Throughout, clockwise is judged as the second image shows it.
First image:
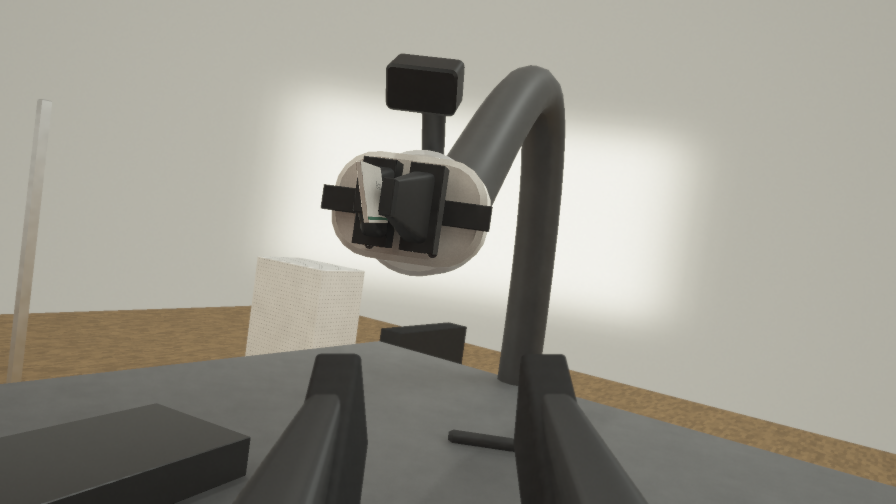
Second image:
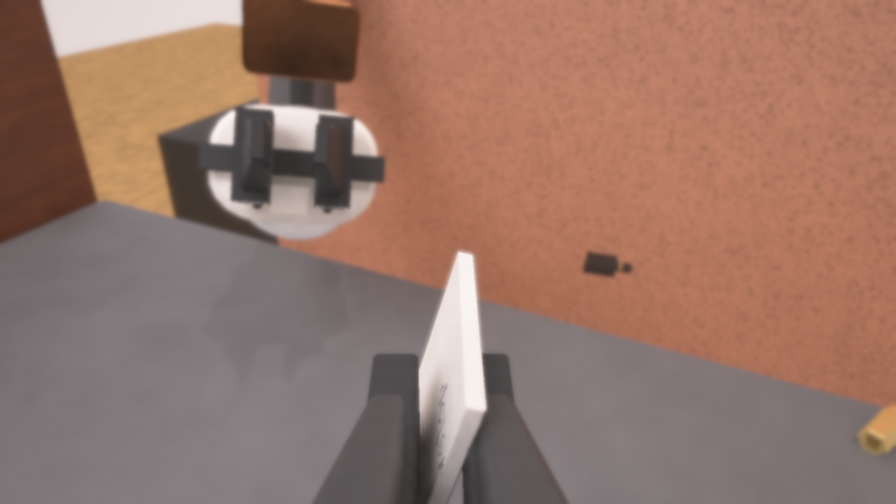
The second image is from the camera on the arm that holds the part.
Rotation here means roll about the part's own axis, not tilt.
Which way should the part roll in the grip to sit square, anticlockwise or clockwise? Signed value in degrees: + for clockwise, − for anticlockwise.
-15.5

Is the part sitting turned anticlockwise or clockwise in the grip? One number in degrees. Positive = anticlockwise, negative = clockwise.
-15.5
